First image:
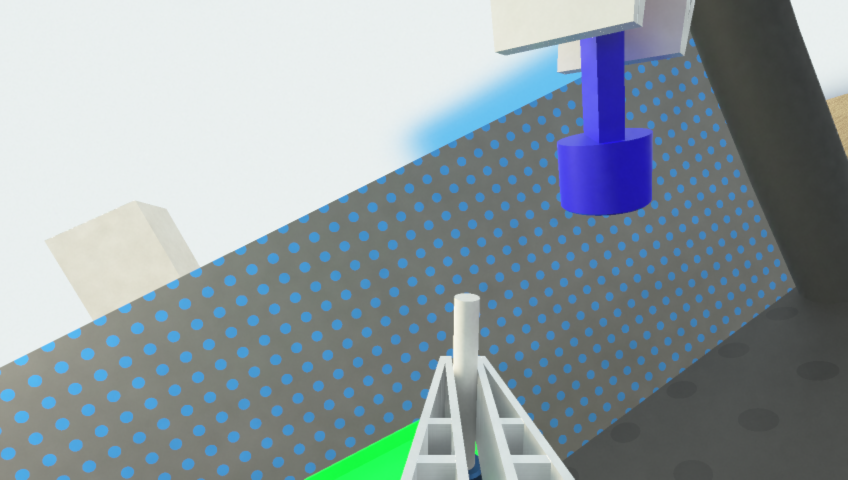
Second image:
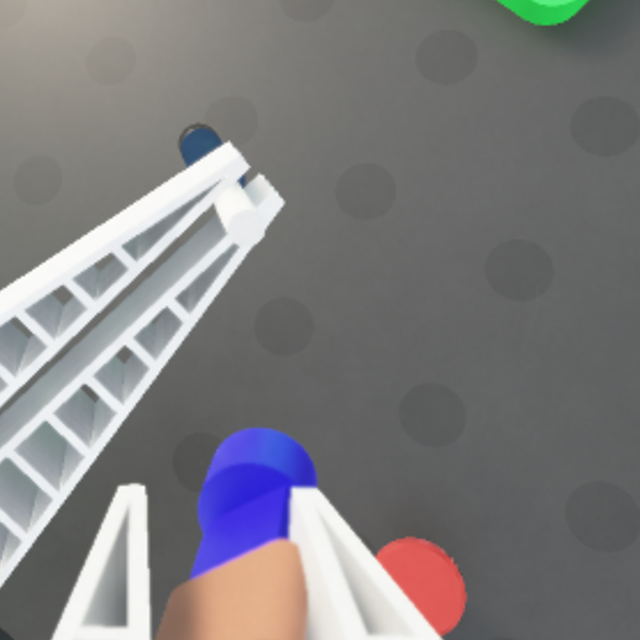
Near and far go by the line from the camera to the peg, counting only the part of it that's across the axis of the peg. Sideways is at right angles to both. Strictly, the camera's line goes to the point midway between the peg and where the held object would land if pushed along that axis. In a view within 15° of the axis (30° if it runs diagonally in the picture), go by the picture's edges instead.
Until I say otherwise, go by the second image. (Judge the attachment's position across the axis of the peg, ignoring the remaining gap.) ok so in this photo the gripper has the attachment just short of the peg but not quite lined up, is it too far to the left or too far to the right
too far to the left
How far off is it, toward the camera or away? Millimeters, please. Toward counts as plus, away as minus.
-24.8 mm
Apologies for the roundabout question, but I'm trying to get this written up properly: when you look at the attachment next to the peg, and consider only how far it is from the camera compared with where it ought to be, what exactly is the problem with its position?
It's too far from the camera
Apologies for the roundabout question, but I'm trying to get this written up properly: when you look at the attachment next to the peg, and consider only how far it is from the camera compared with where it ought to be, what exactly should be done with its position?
Move it closer to the camera
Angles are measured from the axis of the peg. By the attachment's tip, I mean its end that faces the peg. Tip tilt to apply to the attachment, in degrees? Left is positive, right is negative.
+12°
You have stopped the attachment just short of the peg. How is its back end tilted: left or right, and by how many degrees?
Left, 12°
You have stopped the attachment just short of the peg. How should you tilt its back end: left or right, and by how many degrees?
Right, 12°
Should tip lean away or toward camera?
toward
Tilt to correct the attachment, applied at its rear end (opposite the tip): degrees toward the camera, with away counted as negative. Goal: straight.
-6°
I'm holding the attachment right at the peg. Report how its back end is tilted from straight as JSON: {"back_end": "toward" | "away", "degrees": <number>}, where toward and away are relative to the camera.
{"back_end": "toward", "degrees": 6}
